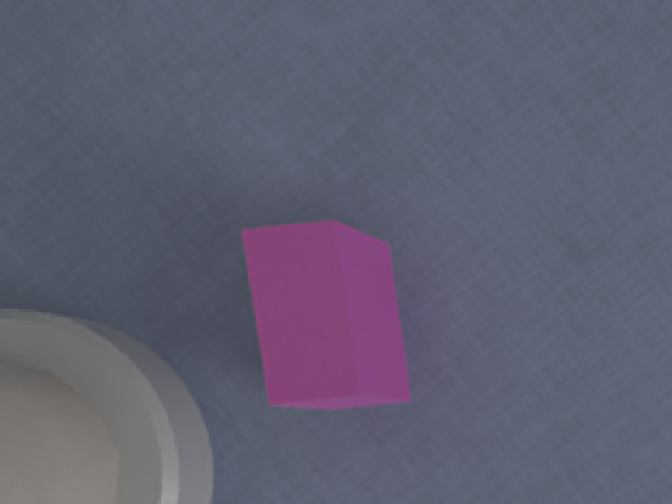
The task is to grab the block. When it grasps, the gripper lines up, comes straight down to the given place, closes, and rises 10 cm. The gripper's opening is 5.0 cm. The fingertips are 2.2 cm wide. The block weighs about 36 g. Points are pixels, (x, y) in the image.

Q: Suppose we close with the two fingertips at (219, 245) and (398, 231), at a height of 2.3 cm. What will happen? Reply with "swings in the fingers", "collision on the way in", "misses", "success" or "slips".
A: success
